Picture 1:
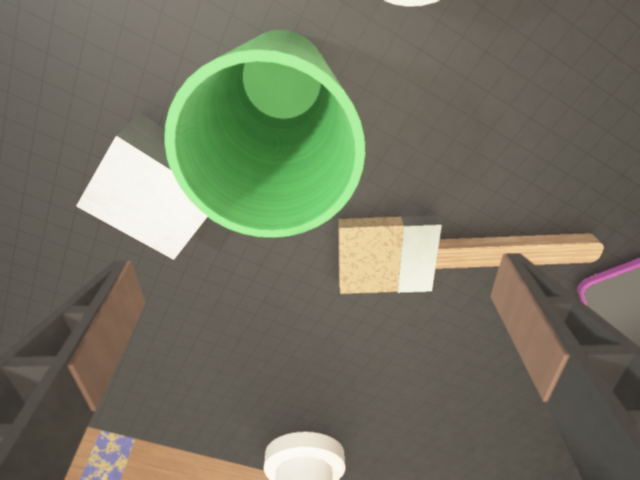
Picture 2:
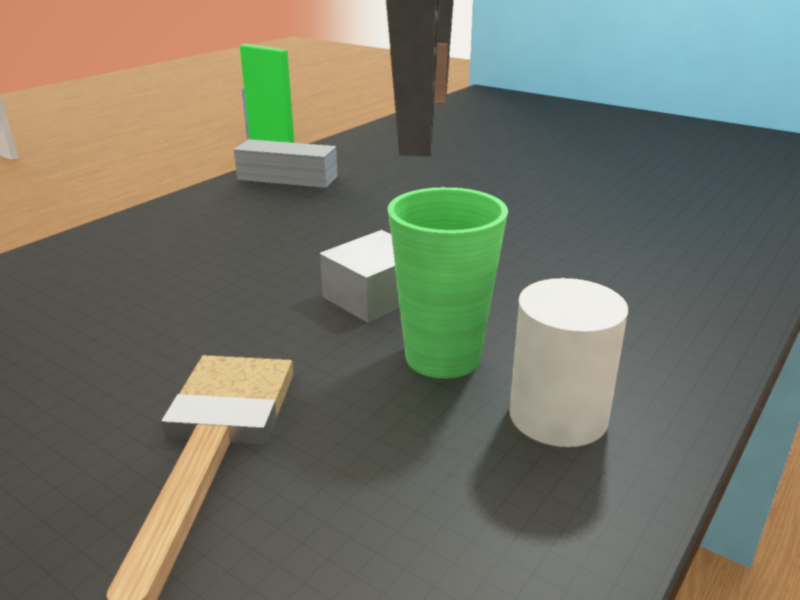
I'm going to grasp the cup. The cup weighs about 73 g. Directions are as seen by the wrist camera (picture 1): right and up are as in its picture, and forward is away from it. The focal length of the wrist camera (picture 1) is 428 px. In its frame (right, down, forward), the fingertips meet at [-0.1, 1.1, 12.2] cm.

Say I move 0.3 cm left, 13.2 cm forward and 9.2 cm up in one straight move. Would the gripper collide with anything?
Yes
